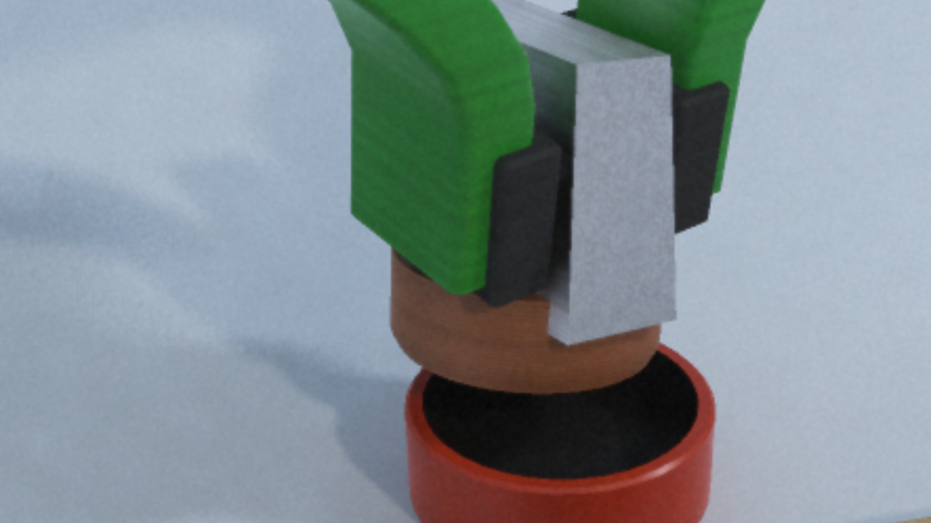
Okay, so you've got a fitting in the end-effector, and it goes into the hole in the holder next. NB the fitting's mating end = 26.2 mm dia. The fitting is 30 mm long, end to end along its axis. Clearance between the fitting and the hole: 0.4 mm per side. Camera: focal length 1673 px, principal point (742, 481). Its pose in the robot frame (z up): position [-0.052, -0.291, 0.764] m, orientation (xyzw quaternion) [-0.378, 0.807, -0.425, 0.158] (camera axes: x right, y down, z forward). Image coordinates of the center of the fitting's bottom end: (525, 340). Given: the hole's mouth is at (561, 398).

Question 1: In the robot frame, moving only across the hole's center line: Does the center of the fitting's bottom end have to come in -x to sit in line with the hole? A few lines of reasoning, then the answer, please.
Move right ≈ 3.5 mm, along [-0.59, -0.81, 0.00]
Move away from the camera ≈ -4.5 mm, along [0.81, -0.59, 0.00]
x: 3.5 × -0.59 + -4.5 × 0.81 = -5.7 mm
Answer: yes

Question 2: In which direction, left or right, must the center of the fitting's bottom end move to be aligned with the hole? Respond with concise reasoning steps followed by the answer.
Lower end at (525, 340), hole at (561, 398)
Gap along the axis ≈ 3.9 mm
Pushed straight in, it lands at (526, 373)
Its miss has a component of 35.4 px left
Scale that way ≈ 10.21 px/mm
Offset = 35.4 / 10.21 = 3.5 mm
Answer: right

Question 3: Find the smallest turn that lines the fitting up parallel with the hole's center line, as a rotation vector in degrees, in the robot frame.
[-8, -5, 0]

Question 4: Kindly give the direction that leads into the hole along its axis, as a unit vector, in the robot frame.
[0.00, 0.00, -1.00]

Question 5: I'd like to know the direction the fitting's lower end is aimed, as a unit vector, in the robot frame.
[-0.08, 0.14, -0.99]

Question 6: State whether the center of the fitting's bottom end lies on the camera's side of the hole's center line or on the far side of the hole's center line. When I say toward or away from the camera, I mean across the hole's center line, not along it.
far side

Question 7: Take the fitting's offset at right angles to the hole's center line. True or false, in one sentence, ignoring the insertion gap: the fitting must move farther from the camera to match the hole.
False, it must not move farther from the camera.

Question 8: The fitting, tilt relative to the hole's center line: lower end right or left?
left

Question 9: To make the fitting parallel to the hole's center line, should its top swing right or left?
left

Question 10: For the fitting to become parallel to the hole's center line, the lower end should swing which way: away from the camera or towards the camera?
away

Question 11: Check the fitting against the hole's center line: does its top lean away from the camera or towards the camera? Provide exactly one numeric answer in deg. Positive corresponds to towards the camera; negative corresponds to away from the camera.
-9

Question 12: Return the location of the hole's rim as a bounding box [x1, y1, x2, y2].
[422, 327, 698, 479]

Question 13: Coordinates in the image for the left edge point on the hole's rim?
(422, 398)

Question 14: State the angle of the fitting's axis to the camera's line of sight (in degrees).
67

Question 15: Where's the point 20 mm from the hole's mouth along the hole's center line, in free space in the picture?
(562, 214)
